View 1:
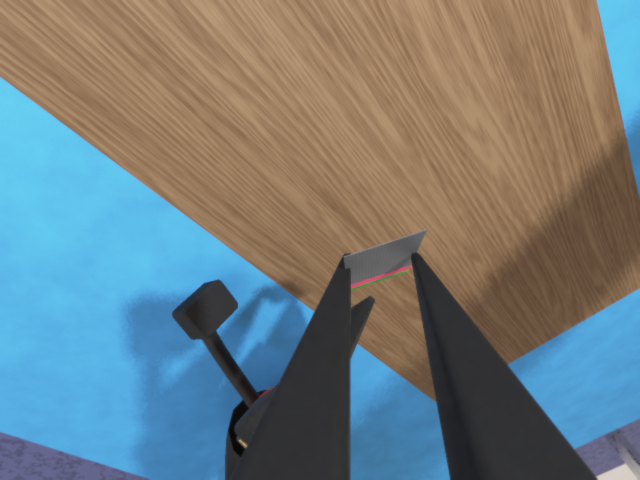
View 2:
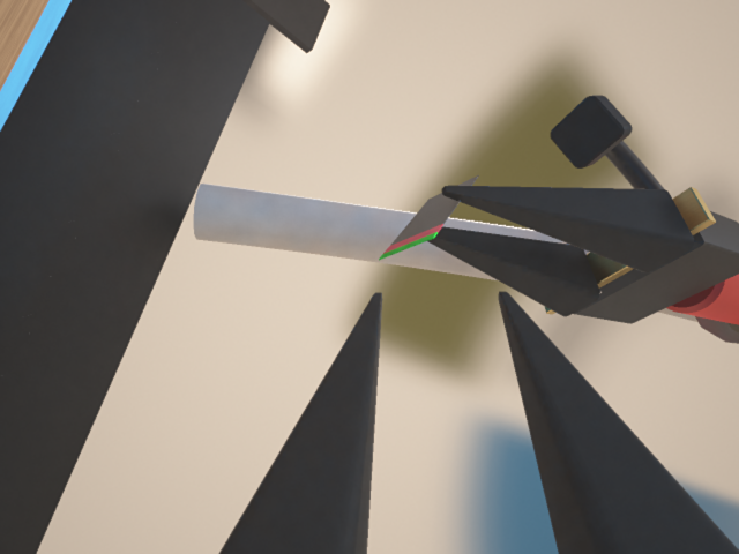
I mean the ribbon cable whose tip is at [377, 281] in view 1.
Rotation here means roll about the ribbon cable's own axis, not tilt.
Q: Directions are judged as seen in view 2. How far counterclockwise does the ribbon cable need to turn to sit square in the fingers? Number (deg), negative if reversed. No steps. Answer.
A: 18

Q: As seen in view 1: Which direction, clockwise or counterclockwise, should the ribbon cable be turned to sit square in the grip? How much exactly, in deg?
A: clockwise, 18 degrees

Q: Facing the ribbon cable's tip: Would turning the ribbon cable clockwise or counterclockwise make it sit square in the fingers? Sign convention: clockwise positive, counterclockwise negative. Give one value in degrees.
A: -18

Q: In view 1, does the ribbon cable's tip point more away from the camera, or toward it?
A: away

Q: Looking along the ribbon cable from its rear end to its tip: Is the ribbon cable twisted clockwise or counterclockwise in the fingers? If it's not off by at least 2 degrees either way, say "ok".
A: counterclockwise
